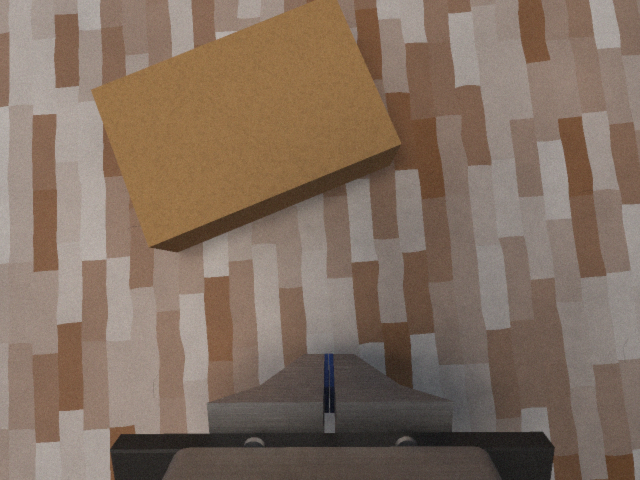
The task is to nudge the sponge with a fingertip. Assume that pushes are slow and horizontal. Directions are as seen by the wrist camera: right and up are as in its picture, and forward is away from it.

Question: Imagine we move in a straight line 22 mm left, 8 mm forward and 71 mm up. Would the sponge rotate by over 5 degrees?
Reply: No.

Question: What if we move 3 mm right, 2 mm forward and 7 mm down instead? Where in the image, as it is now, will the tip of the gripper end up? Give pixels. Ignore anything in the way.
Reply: (336, 382)

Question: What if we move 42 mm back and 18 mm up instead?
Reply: (332, 345)

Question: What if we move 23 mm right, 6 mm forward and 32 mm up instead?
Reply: (392, 272)

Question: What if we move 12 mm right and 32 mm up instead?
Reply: (361, 272)
